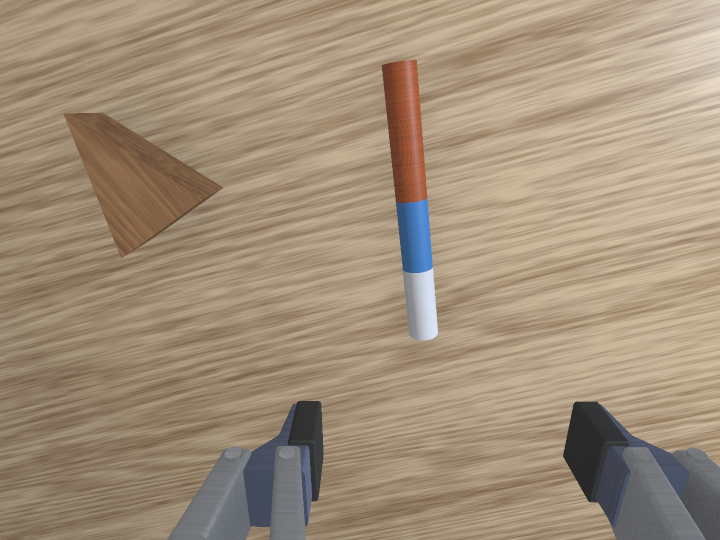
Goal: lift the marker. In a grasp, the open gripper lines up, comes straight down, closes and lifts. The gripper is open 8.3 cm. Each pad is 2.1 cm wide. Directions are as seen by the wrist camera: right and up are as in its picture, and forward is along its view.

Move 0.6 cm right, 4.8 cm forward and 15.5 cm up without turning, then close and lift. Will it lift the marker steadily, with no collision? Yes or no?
Yes

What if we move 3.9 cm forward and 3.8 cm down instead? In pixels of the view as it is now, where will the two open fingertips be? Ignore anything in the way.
(330, 483) and (524, 484)

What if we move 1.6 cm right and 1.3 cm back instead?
(371, 444) and (640, 445)

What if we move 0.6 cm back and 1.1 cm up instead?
(321, 403) and (575, 403)

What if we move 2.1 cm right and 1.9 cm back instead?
(388, 453) and (671, 454)

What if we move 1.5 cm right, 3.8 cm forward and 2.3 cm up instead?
(366, 342) and (560, 342)

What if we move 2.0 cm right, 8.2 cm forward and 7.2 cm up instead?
(374, 235) and (532, 235)
